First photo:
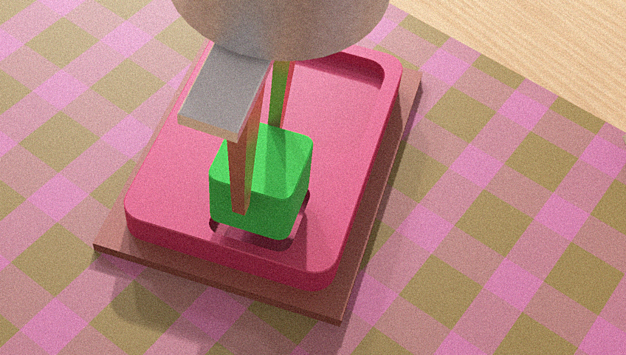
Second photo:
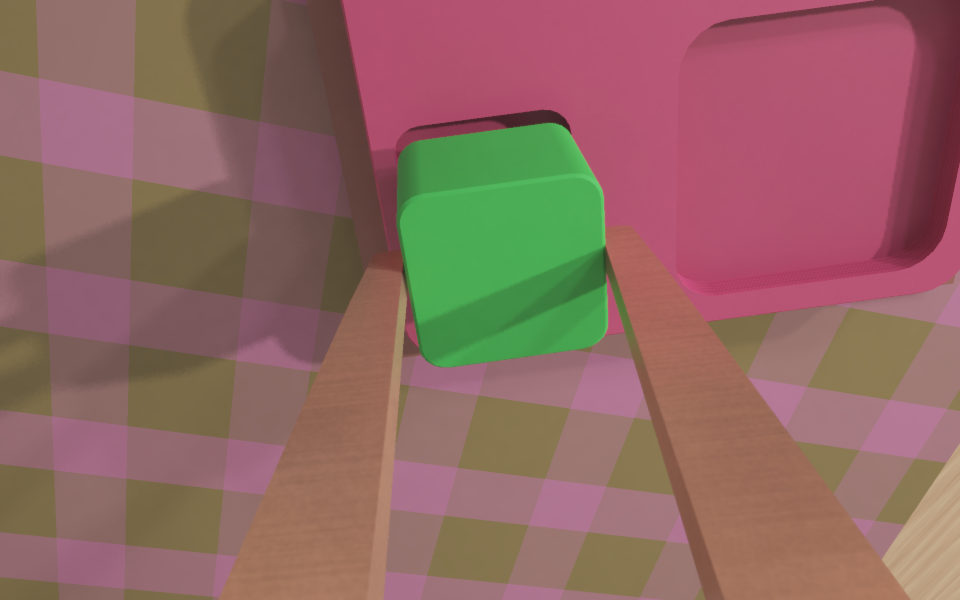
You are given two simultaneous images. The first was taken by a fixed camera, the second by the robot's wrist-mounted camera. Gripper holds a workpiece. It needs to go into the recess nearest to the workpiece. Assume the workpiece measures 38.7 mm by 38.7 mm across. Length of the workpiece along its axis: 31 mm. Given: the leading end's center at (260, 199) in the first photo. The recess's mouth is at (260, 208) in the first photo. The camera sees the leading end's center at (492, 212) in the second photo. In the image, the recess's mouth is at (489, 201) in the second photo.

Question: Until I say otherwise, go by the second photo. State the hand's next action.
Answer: It's lined up and straight, so slide it straight in.
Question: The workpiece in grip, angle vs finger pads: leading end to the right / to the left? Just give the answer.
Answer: left
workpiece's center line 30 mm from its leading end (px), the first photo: (261, 159)
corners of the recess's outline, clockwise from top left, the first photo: (234, 164), (313, 187), (287, 255), (204, 229)
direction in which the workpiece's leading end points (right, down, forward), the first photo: [-0.07, 0.61, 0.79]
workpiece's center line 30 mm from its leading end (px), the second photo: (507, 275)
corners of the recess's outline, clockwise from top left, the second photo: (389, 129), (570, 105), (578, 265), (417, 286)
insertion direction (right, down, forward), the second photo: [-0.07, -0.50, 0.86]
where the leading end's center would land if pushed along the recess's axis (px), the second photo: (489, 200)
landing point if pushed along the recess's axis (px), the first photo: (259, 208)
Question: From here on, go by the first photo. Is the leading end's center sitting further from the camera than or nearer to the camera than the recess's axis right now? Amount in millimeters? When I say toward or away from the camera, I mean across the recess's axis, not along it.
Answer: further, 0.1 mm
